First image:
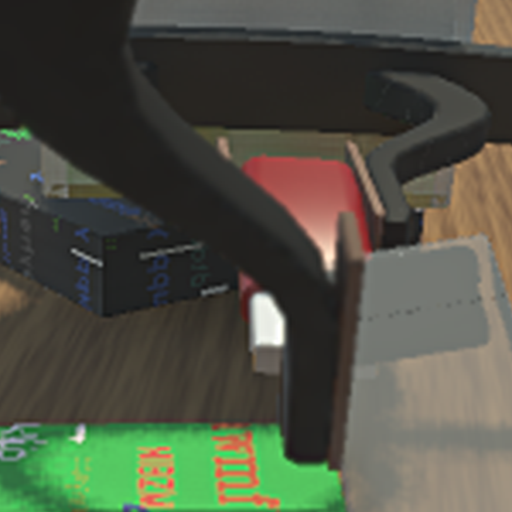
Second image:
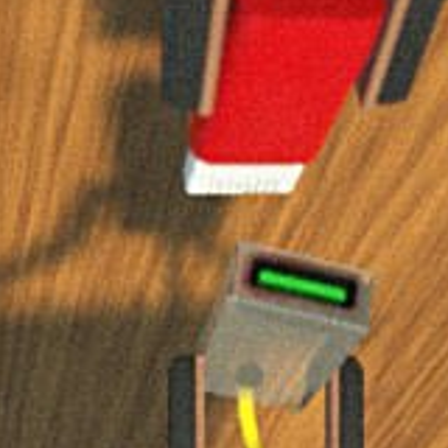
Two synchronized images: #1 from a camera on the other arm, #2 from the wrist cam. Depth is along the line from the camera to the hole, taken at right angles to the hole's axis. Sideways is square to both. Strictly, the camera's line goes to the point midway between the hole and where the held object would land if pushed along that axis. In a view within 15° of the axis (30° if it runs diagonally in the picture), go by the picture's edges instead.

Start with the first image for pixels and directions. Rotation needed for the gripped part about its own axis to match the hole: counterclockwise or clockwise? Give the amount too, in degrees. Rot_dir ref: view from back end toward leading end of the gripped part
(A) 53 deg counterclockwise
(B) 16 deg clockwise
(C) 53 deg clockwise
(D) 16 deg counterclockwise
B
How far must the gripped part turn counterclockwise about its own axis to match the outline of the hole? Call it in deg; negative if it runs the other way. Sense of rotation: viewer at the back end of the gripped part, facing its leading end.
-16
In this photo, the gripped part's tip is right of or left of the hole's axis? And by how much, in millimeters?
Left, 11 mm
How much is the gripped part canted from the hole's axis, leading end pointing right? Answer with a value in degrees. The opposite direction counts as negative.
-2
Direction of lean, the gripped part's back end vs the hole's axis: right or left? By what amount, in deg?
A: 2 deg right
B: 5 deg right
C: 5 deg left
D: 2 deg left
A
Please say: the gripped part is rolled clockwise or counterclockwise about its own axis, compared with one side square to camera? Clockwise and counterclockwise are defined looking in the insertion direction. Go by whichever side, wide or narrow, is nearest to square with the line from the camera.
Counterclockwise
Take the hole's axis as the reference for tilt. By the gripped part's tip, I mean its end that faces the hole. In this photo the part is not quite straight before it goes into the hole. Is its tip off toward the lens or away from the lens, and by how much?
Toward the lens, 2°
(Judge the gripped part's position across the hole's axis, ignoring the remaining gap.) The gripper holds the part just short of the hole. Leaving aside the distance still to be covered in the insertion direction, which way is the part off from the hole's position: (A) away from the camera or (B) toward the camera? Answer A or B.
A
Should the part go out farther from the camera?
No
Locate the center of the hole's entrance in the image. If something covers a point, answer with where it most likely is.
(403, 279)
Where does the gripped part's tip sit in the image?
(316, 362)
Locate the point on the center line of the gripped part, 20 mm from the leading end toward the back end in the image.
(306, 268)
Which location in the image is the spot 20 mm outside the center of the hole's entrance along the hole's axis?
(378, 184)
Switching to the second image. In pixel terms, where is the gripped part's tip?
(238, 178)
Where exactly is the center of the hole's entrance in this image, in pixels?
(303, 283)
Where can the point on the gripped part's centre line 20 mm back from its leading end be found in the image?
(268, 102)
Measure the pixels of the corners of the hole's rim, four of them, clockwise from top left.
(252, 254), (359, 280), (354, 312), (246, 286)
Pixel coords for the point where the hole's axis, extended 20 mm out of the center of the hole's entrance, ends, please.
(338, 223)
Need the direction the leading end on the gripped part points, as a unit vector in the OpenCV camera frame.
[-0.03, 0.23, 0.97]
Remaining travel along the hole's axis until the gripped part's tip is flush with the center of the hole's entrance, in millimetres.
3 mm
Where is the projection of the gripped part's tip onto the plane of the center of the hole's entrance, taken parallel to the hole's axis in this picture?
(235, 187)
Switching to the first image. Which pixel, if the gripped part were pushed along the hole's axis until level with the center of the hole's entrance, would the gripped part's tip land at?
(318, 377)
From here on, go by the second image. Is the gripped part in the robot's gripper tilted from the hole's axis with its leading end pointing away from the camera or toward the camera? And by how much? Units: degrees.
Toward, 2 deg
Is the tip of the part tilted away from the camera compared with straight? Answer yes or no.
no
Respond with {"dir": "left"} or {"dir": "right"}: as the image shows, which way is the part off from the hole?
{"dir": "left"}
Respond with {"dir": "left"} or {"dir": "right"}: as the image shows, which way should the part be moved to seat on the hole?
{"dir": "right"}
